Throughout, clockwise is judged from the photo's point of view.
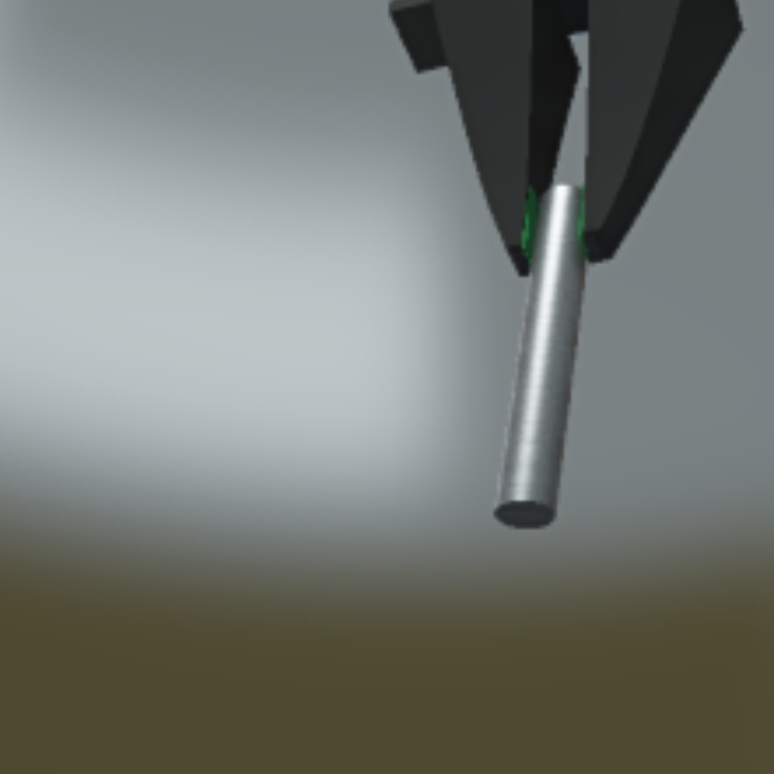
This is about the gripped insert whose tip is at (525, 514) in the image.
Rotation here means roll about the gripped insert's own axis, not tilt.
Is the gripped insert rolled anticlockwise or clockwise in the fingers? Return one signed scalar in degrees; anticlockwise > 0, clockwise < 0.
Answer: -10
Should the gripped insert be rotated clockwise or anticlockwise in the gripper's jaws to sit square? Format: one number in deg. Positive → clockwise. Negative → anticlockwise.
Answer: -10
